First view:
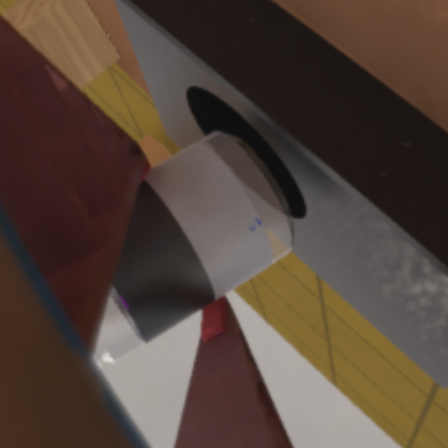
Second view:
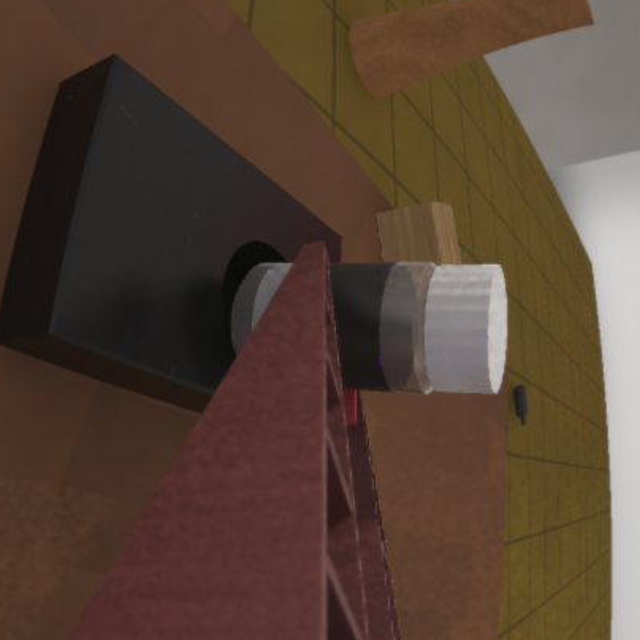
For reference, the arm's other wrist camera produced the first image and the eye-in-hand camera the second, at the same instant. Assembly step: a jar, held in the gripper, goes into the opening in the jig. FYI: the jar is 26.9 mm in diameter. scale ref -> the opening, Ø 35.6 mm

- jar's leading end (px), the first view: [258, 188]
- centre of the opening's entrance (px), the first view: [244, 154]
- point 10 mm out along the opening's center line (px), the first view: [208, 186]
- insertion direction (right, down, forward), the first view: [0.73, -0.63, 0.26]
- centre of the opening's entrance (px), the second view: [266, 311]
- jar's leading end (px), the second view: [257, 322]
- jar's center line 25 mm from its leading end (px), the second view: [360, 326]
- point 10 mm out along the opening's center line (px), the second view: [301, 306]
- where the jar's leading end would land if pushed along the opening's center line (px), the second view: [239, 325]
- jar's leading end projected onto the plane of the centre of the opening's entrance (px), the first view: [277, 170]

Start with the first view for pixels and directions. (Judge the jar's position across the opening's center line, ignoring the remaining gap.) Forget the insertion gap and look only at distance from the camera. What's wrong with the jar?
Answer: Too close to the camera.

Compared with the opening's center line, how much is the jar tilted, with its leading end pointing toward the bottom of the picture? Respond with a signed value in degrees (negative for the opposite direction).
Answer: 10

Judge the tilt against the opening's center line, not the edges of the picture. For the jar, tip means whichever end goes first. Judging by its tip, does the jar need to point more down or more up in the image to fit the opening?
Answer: up
